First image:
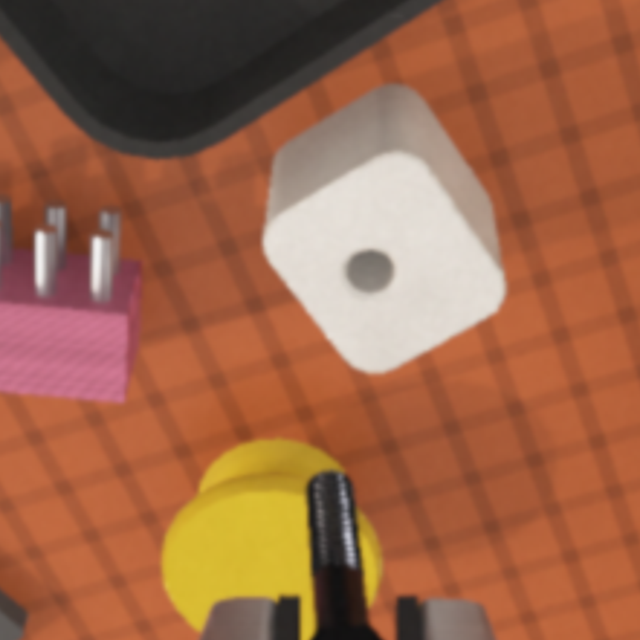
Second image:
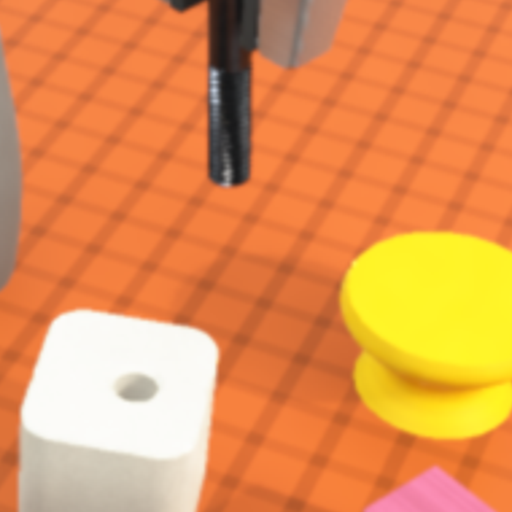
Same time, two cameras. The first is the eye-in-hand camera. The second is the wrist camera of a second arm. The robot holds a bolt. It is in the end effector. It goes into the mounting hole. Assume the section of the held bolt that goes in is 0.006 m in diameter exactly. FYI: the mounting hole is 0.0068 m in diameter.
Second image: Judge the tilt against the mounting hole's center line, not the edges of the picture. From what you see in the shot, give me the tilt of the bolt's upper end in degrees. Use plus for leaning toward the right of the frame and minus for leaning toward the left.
-5°

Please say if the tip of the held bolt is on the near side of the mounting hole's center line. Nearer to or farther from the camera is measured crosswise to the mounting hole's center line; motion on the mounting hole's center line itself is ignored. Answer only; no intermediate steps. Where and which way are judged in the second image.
no

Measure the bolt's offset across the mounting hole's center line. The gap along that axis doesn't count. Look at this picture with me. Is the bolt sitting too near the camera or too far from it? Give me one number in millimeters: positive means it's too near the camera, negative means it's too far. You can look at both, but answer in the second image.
-4.6 mm

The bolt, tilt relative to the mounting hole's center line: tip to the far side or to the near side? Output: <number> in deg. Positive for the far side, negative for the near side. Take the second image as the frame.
-1
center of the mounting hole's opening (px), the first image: (370, 274)
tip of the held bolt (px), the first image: (329, 489)
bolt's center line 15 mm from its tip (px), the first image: (336, 566)
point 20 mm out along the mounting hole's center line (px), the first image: (371, 351)
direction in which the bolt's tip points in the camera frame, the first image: [-0.07, -0.47, 0.88]
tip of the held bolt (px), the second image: (229, 176)
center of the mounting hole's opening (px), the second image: (135, 383)
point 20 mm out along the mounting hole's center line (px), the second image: (144, 275)
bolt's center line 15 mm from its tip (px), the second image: (230, 82)
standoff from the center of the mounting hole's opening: 34.9 mm
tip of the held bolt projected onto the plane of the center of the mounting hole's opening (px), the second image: (208, 369)
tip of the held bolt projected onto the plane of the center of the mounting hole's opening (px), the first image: (333, 338)

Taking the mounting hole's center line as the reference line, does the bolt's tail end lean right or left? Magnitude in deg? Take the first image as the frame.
4° right

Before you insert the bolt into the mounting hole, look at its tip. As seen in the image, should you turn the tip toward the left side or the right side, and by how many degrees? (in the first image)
The right side, 4 degrees
